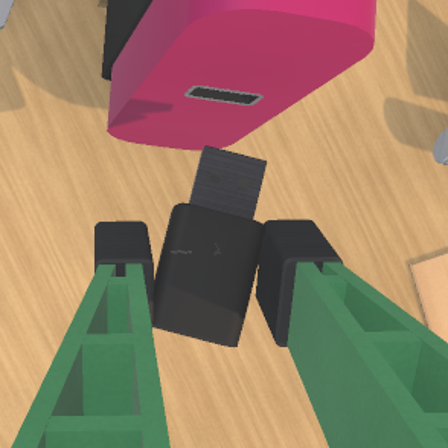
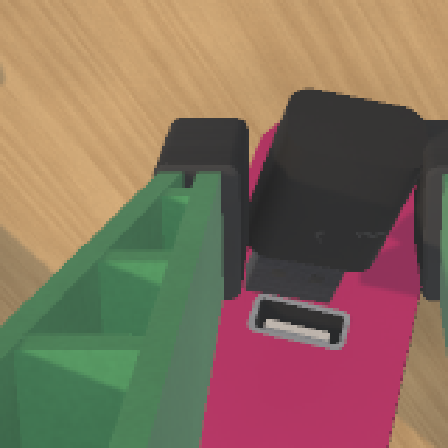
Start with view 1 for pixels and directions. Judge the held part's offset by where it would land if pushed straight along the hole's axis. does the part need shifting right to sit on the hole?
no
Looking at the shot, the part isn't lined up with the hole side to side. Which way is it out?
Right
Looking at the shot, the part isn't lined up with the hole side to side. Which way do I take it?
Left
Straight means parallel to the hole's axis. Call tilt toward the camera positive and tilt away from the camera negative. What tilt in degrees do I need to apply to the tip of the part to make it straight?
+3°
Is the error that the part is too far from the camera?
No
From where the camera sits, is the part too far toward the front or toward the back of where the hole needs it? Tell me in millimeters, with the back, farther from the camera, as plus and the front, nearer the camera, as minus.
-1.6 mm
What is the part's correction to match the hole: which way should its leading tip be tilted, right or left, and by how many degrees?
Left, 10 degrees
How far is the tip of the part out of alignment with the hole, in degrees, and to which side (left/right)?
10 degrees, right
